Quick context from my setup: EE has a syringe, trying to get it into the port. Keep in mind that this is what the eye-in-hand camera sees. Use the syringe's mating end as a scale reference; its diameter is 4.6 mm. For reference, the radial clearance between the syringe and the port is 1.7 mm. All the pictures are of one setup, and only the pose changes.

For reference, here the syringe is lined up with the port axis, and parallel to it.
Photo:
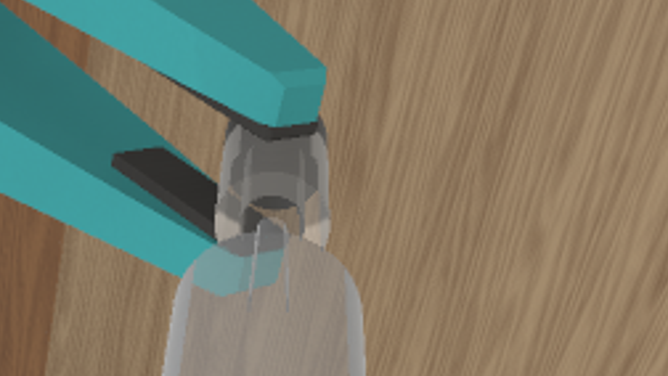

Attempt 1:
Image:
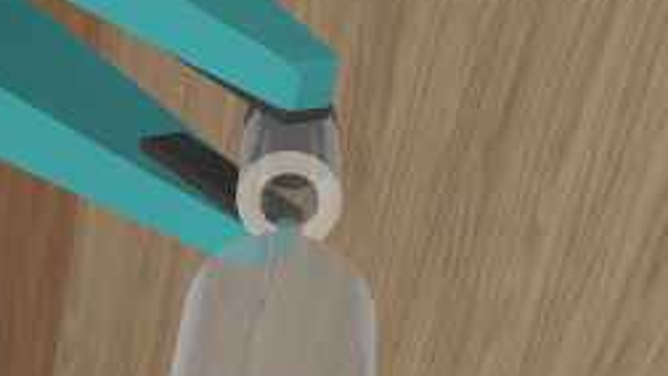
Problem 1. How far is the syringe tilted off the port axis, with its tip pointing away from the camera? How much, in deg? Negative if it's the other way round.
0
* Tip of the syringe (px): (288, 232)
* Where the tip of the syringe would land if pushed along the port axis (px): (290, 171)

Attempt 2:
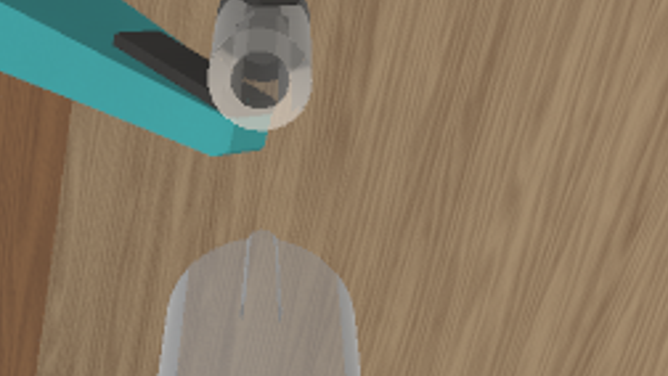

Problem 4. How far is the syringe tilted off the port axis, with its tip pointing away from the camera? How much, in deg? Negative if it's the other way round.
1
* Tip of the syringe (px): (262, 243)
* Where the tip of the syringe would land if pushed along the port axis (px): (266, 151)

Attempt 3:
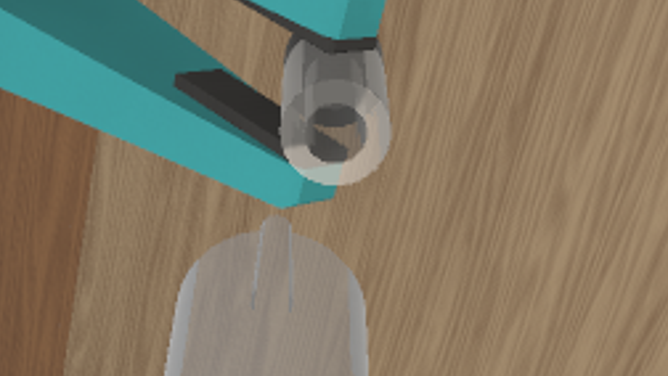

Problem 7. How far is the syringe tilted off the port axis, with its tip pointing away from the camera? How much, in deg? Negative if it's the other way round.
0
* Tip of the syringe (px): (276, 229)
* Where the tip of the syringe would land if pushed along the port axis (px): (279, 179)

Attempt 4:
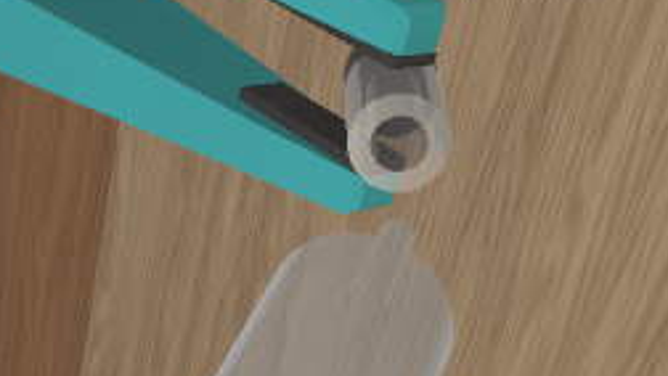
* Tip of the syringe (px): (399, 232)
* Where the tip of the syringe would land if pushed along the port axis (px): (388, 144)

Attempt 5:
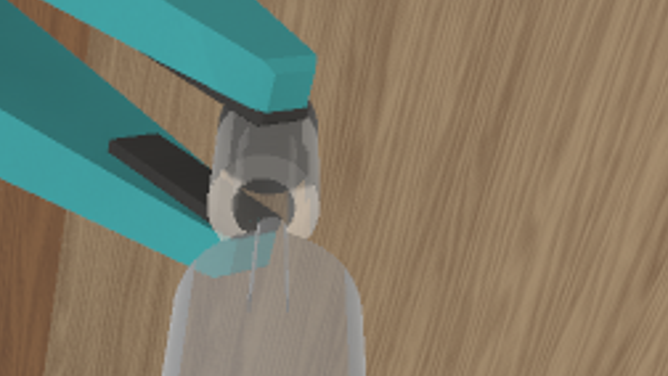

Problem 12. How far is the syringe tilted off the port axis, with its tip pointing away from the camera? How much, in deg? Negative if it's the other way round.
0
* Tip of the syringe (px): (271, 230)
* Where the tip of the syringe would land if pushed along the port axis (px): (273, 204)

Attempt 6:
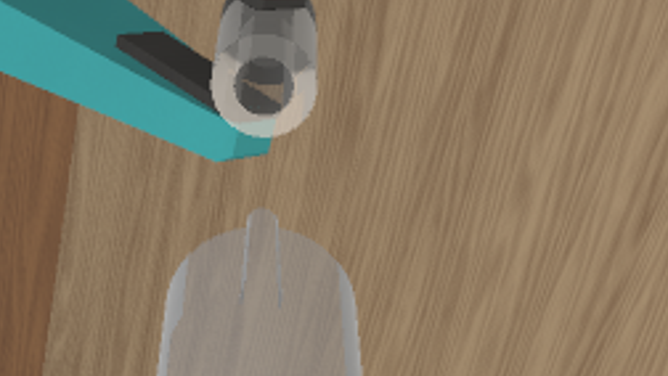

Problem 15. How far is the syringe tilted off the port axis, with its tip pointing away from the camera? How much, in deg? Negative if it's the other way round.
-1
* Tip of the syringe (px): (262, 222)
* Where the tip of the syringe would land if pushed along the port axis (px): (267, 138)
